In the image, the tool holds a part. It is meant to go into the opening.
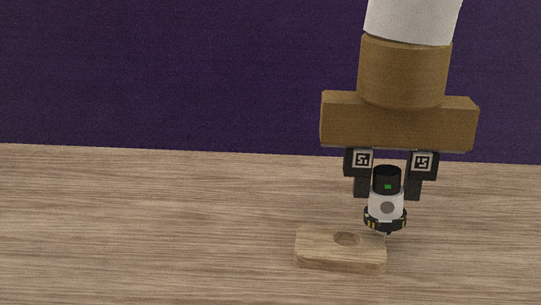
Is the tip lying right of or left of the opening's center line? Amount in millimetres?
Right, 33.1 mm
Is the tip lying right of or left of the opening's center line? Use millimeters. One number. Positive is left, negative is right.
-33.1
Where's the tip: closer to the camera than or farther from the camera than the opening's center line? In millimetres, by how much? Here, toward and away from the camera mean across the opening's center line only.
Farther, 10.8 mm
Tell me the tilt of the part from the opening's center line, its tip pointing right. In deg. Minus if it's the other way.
+4
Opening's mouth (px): (347, 238)
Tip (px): (384, 230)
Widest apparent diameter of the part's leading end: 17 px
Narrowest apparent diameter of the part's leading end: 9 px
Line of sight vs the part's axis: 59°
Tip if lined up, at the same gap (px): (347, 231)
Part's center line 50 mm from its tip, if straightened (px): (390, 183)
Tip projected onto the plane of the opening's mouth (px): (383, 237)
